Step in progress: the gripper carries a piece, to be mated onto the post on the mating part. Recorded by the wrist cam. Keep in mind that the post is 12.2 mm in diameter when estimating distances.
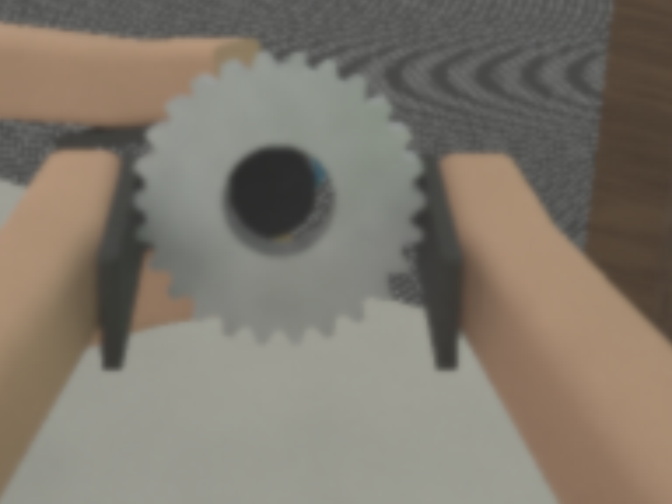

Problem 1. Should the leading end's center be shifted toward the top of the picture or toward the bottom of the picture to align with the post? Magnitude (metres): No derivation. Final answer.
down, 0.0004 m
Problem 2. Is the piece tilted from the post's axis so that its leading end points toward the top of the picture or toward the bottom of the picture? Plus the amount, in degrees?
down, 1 deg
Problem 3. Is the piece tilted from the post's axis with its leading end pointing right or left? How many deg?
right, 1 deg
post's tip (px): x=266, y=189
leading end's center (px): x=281, y=188
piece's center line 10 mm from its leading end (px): x=279, y=198
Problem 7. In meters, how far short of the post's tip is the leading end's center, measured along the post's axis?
Hard to tell when looking along the axis: probably 0.0000 to 0.0180 m. A look from the side would help.
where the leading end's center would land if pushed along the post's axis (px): x=281, y=185
